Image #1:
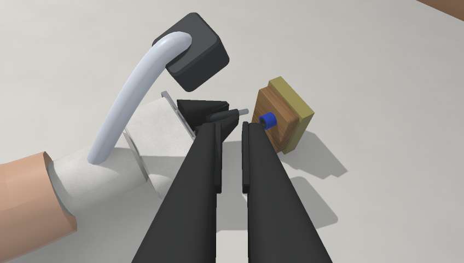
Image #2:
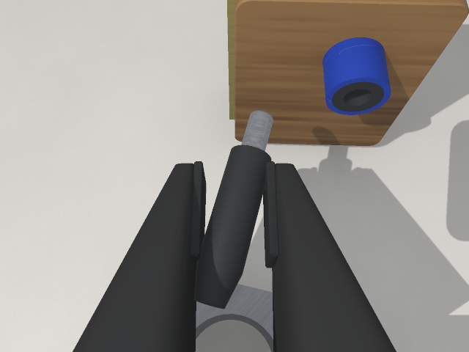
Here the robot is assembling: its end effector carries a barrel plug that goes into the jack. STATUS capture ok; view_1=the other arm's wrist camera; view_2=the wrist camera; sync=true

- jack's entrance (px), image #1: [263, 123]
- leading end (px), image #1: [248, 111]
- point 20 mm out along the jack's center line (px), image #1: [245, 131]
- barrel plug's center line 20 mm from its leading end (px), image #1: [229, 115]
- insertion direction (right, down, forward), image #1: [0.86, -0.39, 0.34]
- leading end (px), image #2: [262, 115]
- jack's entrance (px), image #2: [357, 97]
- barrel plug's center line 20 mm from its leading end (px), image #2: [240, 192]
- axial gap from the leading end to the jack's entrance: 3 mm
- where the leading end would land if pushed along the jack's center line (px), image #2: [262, 103]
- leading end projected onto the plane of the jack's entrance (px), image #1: [250, 109]

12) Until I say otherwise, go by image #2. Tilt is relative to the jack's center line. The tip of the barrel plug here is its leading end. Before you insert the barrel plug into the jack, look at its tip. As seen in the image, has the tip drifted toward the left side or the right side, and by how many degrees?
The right side, 12.9 degrees

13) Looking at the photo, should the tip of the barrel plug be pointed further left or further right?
It should be pointed further left.
